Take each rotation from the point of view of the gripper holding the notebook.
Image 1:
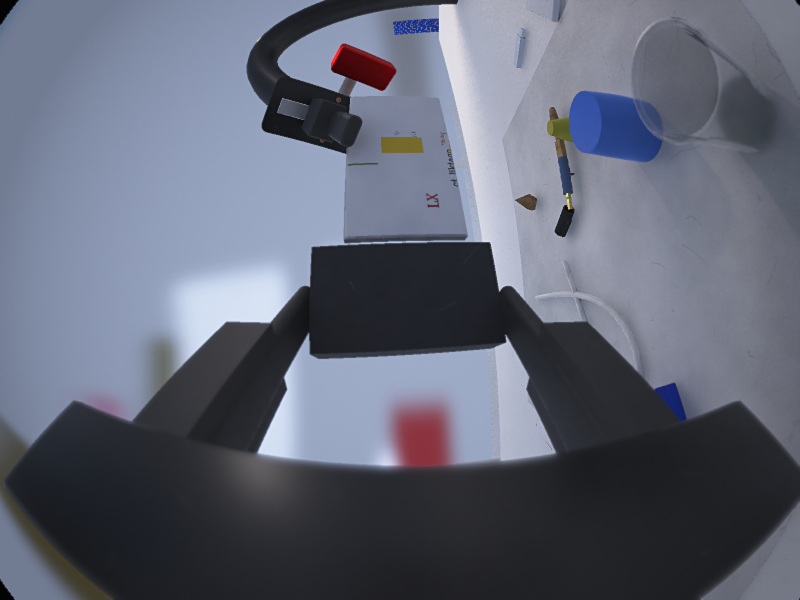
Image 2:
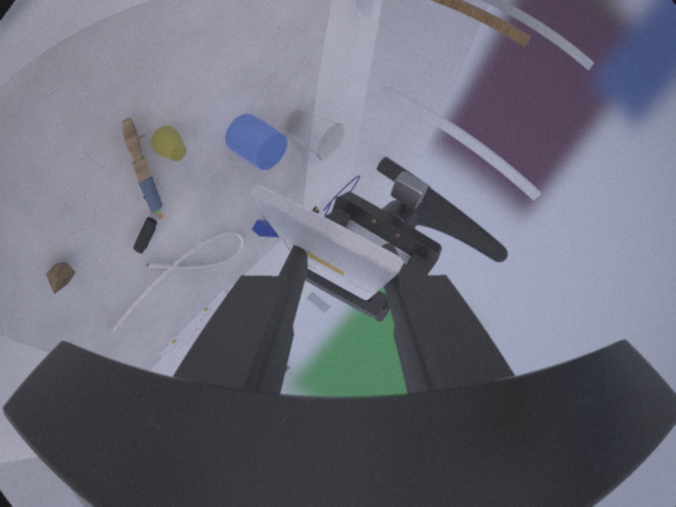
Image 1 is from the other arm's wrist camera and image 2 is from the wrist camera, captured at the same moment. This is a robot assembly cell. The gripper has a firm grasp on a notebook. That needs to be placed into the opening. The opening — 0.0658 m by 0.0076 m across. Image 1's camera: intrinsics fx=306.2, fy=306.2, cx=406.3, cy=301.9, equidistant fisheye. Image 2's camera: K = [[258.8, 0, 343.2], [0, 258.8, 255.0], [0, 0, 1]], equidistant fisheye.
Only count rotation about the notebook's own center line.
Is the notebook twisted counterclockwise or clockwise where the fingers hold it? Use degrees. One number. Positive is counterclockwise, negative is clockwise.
-29
